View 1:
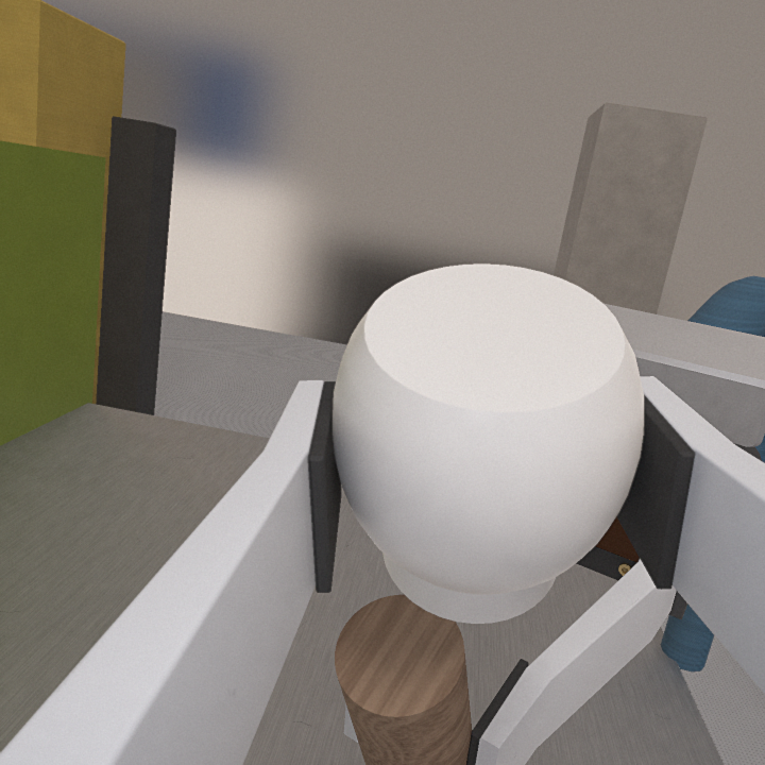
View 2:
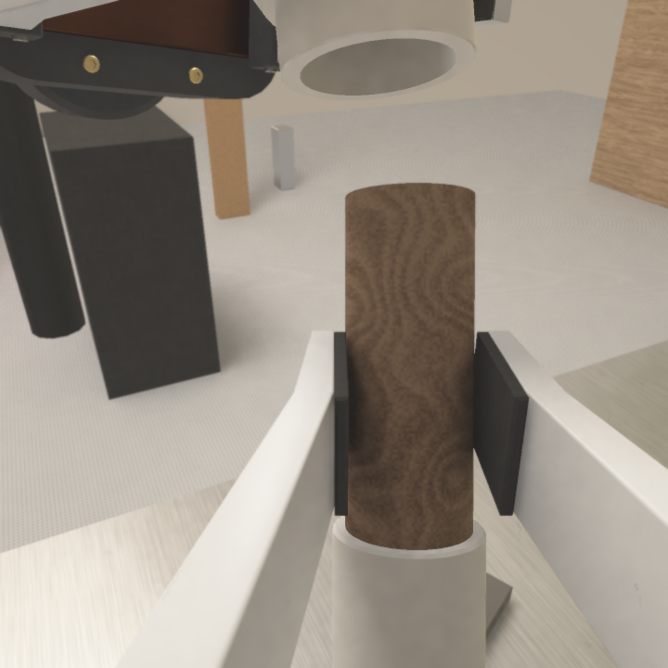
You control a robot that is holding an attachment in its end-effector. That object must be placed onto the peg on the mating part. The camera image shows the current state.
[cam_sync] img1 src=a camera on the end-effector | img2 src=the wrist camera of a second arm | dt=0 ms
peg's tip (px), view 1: (399, 651)
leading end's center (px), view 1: (469, 545)
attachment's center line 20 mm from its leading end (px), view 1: (477, 470)
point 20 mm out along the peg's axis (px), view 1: (386, 590)
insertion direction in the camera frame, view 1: [0.12, 0.77, 0.62]
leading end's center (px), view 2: (377, 70)
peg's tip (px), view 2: (409, 196)
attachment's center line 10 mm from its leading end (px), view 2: (372, 8)
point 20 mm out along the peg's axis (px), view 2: (409, 93)
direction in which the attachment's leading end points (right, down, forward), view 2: [0.09, 0.99, 0.09]
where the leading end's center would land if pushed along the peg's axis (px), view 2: (377, 177)
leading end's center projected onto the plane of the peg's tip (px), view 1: (473, 601)

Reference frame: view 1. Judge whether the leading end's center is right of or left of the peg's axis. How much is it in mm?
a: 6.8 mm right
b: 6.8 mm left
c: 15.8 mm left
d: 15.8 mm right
d

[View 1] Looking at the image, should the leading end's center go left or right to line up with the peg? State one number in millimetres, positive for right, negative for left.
-15.8

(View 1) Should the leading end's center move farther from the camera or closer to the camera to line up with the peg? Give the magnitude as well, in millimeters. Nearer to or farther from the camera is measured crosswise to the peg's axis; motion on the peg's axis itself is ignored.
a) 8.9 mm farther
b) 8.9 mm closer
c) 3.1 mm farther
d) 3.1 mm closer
b

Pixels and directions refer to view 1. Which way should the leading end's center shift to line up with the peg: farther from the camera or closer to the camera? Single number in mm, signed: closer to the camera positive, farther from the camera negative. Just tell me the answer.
+8.9

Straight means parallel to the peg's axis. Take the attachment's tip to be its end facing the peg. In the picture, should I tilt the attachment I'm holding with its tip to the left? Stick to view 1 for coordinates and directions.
No

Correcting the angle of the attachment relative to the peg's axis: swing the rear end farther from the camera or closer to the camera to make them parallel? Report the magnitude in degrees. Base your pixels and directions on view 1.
0 degrees

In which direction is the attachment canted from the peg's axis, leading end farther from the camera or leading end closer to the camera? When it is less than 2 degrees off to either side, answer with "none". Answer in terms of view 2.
farther

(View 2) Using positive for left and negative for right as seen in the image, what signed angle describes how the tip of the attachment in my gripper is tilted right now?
-5°

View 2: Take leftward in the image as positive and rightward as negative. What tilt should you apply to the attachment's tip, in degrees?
5°
